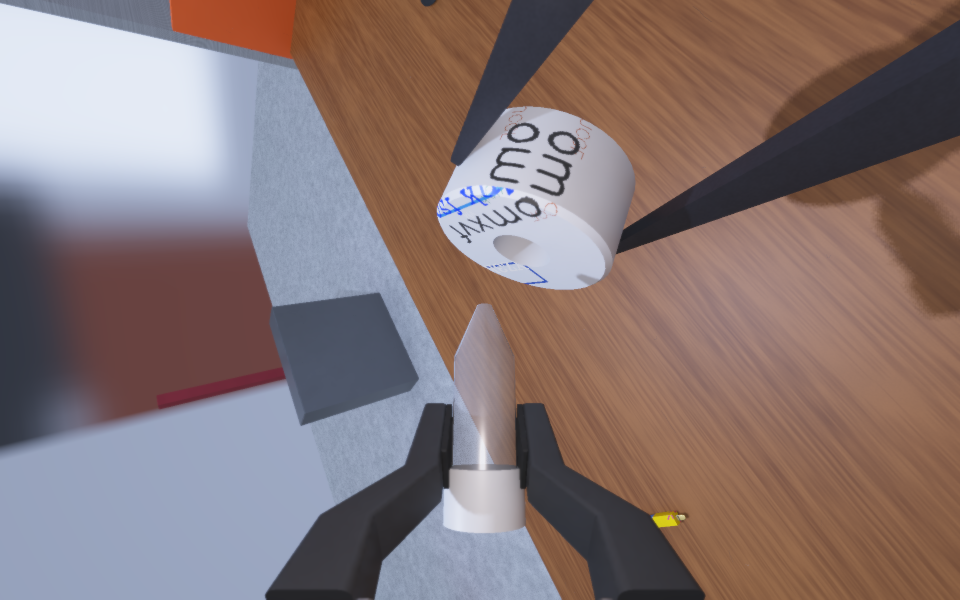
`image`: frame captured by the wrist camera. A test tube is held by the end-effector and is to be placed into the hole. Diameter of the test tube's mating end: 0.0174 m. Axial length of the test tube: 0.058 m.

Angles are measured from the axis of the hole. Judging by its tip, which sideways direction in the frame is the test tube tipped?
Left
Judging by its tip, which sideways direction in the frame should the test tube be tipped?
Right
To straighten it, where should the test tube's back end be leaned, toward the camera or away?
It should be leaned away from the camera.
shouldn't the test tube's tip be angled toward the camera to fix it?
yes
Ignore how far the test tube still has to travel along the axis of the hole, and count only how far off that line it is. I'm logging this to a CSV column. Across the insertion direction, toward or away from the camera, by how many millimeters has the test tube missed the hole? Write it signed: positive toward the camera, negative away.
5
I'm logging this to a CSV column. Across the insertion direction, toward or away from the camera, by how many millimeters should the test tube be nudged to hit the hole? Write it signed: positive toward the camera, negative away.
-5
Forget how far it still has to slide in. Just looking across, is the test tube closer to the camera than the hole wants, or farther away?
closer
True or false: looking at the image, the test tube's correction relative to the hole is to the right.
True
